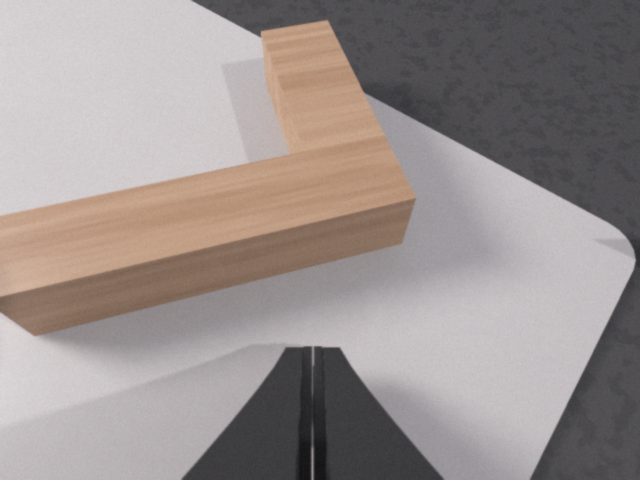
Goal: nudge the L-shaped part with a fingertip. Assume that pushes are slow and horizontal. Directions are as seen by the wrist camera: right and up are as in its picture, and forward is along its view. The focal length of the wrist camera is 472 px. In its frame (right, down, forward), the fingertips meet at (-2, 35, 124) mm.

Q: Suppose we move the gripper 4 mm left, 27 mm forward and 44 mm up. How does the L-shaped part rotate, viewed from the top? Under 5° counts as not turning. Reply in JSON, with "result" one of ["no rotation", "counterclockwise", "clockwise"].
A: {"result": "counterclockwise"}

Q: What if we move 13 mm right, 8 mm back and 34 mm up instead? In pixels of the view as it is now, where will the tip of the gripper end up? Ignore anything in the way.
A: (364, 245)

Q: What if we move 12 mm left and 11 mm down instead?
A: (267, 415)
